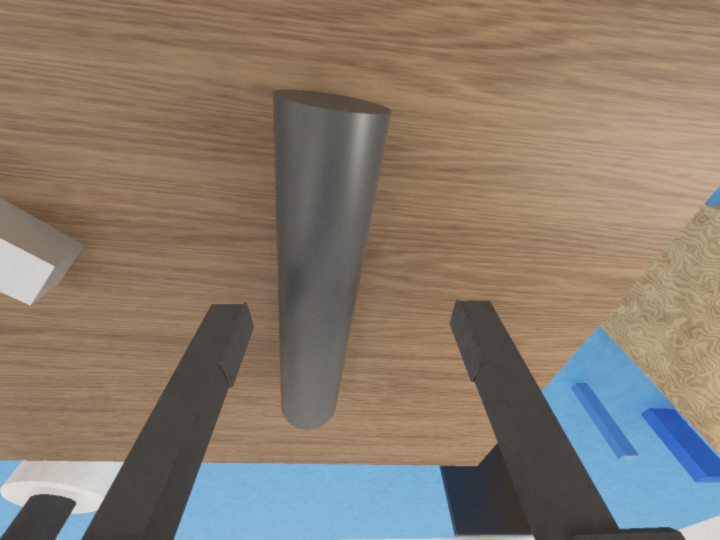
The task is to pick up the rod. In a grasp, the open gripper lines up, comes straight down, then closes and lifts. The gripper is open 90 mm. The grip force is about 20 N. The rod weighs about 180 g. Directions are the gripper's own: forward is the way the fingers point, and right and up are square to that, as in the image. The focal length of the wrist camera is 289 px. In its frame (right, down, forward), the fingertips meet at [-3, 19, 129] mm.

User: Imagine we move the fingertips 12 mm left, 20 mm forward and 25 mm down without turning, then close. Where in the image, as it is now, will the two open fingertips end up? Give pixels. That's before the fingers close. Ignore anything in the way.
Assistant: [248, 320] and [411, 318]

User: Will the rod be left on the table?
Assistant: No

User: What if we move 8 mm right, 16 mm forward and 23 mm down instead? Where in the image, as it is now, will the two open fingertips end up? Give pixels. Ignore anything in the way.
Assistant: [283, 322] and [450, 320]

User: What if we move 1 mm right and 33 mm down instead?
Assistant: [266, 360] and [441, 356]

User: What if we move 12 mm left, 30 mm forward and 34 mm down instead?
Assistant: [256, 319] and [406, 317]

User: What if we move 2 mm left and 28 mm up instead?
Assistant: [231, 263] and [462, 261]
